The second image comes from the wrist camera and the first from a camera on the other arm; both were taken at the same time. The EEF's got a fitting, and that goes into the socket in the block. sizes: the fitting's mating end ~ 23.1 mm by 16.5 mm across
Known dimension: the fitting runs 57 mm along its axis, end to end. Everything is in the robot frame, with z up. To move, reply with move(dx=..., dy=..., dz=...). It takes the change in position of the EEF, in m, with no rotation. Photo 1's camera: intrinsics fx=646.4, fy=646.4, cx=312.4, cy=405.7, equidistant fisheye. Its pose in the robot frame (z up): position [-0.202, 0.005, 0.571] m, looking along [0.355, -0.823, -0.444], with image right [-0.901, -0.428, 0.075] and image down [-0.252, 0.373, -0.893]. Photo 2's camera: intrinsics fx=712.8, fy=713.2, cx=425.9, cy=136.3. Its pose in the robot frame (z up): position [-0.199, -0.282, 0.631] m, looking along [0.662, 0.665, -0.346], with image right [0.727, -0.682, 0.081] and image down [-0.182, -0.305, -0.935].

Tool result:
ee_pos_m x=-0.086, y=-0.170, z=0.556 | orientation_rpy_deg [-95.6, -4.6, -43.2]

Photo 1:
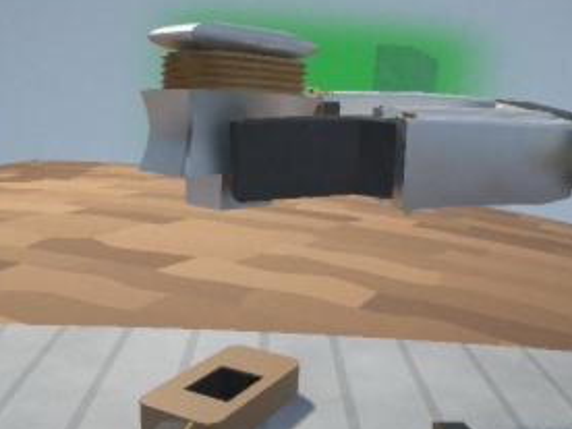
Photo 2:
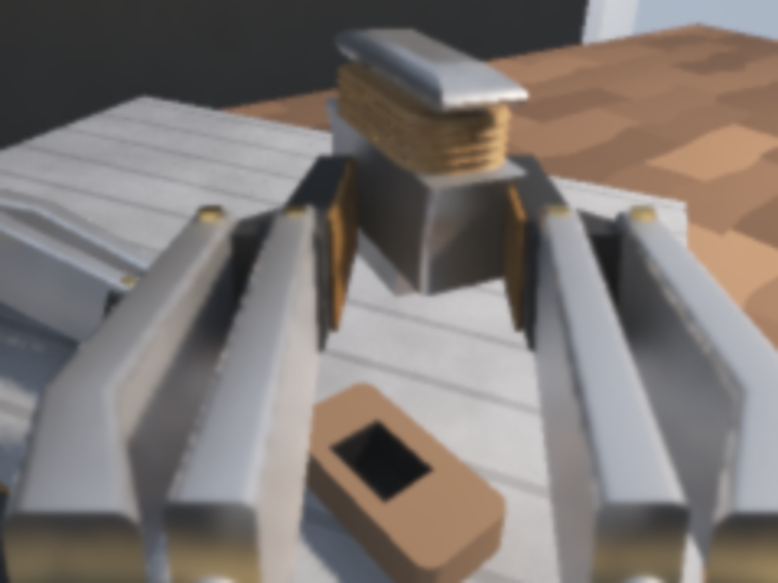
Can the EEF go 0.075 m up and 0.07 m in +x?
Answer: move(dx=0.070, dy=0.000, dz=0.075)
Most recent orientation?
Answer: [-95.6, -4.6, -43.2]
